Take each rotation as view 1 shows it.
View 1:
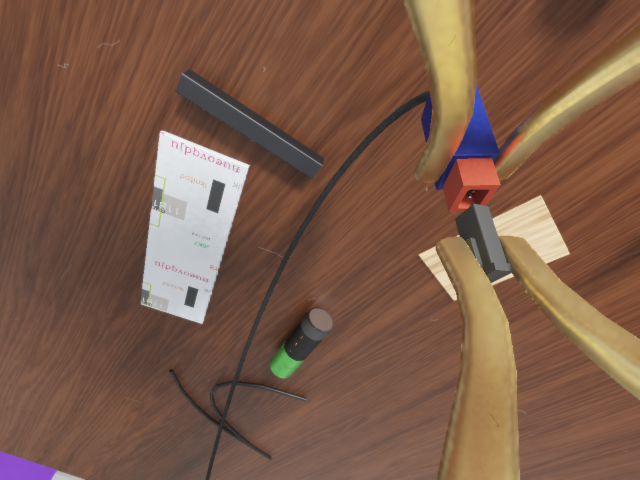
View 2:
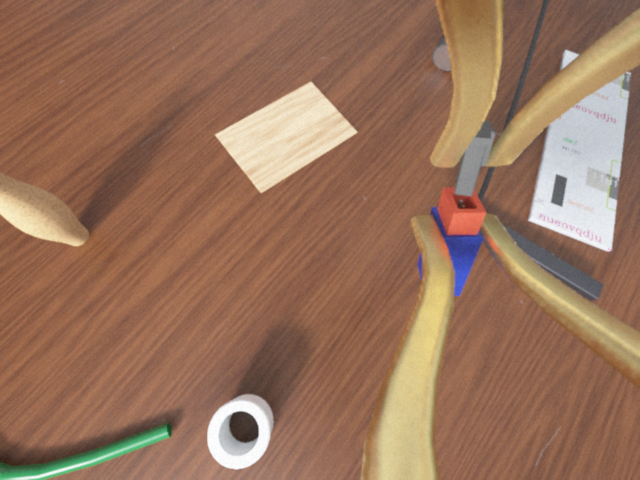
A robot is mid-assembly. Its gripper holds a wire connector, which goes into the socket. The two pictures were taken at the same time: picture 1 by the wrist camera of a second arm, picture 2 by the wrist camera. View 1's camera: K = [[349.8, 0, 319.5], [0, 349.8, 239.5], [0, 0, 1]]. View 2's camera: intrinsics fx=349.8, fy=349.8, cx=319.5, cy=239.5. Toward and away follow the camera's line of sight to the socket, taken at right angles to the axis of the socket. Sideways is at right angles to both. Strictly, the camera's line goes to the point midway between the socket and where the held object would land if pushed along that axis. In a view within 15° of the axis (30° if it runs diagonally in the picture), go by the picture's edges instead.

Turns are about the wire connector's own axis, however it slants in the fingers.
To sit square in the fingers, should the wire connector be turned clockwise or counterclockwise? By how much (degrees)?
Counterclockwise, 18 deg

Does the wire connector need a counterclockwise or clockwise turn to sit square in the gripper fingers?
Counterclockwise

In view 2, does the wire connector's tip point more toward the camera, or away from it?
Away
